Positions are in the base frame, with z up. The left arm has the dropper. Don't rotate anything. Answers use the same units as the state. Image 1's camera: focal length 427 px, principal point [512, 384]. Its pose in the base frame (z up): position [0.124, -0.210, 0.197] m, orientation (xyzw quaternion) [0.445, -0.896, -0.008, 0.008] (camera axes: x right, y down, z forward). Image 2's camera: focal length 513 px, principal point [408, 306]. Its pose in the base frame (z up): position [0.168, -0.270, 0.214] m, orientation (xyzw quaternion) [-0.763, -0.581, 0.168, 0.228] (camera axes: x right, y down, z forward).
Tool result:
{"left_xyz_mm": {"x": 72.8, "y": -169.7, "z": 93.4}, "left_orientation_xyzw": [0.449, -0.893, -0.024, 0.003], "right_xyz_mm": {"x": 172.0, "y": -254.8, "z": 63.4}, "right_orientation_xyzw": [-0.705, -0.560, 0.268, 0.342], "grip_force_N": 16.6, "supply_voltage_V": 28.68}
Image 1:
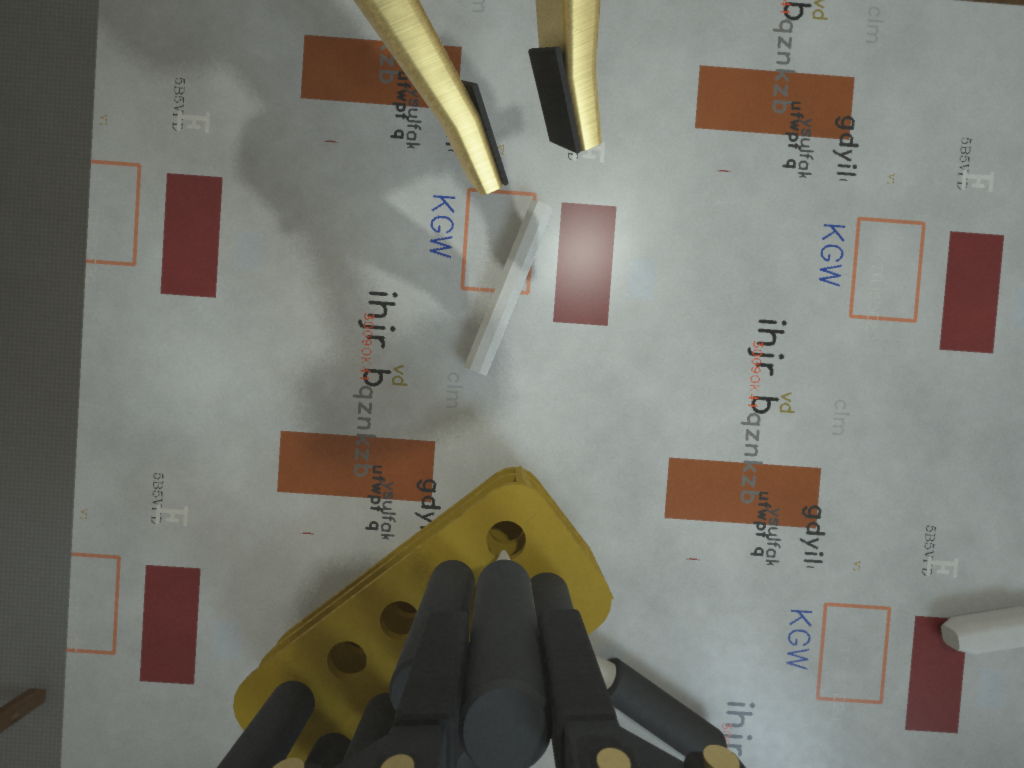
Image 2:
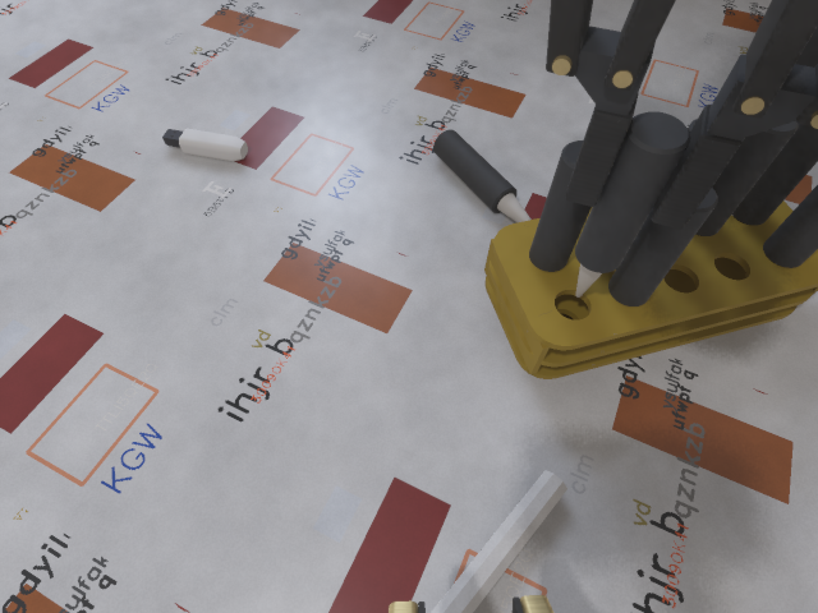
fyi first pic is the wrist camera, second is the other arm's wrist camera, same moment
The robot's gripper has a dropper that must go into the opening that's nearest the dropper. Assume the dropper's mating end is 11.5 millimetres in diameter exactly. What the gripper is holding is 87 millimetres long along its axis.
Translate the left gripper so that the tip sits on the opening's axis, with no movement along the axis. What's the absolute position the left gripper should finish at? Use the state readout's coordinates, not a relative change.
{"x": 75.5, "y": -172.9, "z": 93.4}
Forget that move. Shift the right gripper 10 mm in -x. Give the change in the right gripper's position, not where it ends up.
{"x": -10.0, "y": 0.0, "z": 0.0}
